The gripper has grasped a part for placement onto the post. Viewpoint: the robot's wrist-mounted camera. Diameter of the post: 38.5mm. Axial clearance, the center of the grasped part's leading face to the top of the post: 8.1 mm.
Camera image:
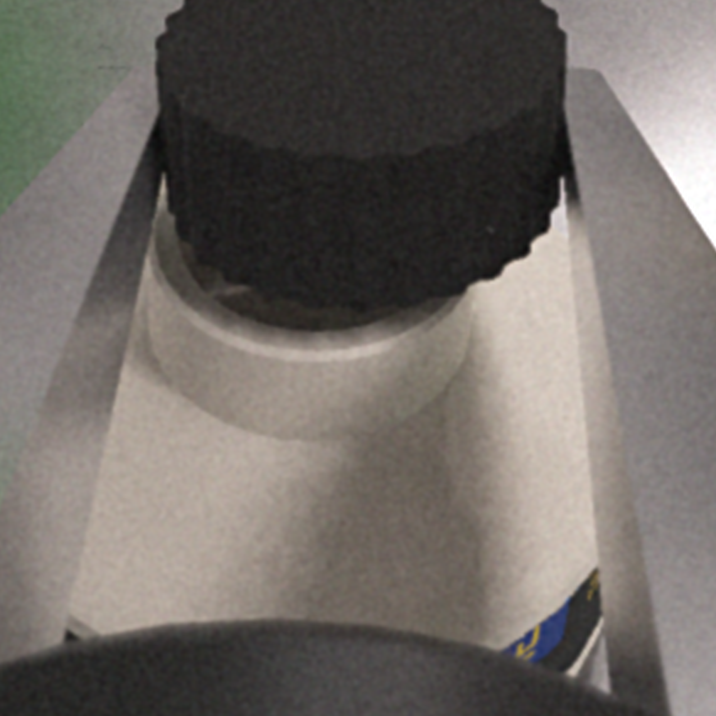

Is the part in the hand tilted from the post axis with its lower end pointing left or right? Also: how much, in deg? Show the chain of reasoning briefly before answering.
Lower end at (364,179)
10 mm back along its center line: (363,104)
If it were straight, that would be at (369,109)
The difference has a component of 6.6 px left
At about 9.09 px/mm, that's 6.6 / 9.09 = 0.7 mm
Its top leans asin(0.7 / 10) = 4° that way, so its lower end points right
So: Right, 4°

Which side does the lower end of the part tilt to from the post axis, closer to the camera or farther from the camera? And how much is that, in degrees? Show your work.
If it were straight, the part would be seen about 49° from end-on
It's seen about 54° from end-on
Its top leans 54 - 49 = 5° farther from the camera, so its lower end points closer to the camera
So: Closer, 5°

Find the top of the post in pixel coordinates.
(315,228)

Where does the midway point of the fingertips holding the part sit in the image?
(367,80)

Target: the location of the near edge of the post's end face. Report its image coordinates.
(305,350)

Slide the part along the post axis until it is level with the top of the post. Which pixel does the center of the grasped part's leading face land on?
(361,232)

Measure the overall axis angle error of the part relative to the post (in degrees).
7°
